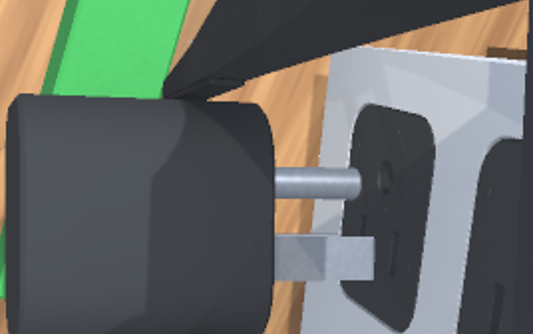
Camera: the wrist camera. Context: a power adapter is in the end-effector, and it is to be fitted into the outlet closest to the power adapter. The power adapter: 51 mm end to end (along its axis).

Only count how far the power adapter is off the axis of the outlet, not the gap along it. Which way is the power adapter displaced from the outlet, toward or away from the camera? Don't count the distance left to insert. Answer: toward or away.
toward

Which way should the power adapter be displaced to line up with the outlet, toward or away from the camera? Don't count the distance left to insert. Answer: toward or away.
away

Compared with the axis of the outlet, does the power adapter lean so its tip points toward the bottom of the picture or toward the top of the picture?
up

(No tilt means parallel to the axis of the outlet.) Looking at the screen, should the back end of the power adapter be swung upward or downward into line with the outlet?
upward

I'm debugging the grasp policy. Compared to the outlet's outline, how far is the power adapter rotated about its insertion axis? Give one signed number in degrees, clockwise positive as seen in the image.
-11.1°

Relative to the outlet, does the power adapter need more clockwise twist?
Yes.

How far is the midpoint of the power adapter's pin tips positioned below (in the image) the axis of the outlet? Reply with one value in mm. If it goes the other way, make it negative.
1.5

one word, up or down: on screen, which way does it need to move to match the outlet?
up
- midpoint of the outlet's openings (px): [380, 213]
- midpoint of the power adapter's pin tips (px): [356, 222]
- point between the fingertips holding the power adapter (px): [169, 221]
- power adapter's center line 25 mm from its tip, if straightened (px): [197, 217]
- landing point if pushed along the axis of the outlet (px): [400, 223]
